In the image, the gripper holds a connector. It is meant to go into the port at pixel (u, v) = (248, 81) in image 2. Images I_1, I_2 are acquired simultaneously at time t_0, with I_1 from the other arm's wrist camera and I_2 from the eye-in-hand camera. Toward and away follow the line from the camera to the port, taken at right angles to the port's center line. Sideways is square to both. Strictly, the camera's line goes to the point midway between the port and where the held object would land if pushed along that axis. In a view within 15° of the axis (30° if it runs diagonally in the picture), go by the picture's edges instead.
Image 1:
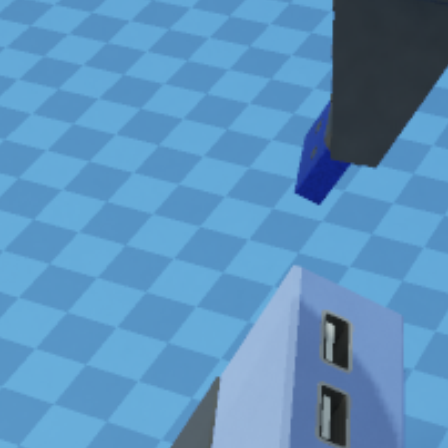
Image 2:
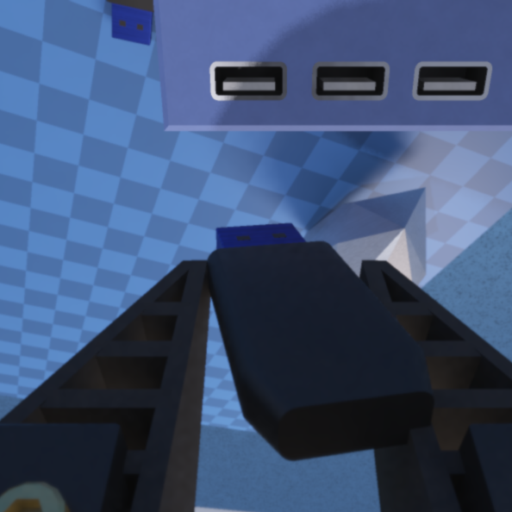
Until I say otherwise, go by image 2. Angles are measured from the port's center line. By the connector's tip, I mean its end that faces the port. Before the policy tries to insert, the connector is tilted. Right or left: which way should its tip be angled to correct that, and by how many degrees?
Right, 12 degrees

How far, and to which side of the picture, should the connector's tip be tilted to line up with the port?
12° to the right

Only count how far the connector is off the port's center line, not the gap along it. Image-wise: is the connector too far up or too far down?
Too far down

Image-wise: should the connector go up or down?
Up

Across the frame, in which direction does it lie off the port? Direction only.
right

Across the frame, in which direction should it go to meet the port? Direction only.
left
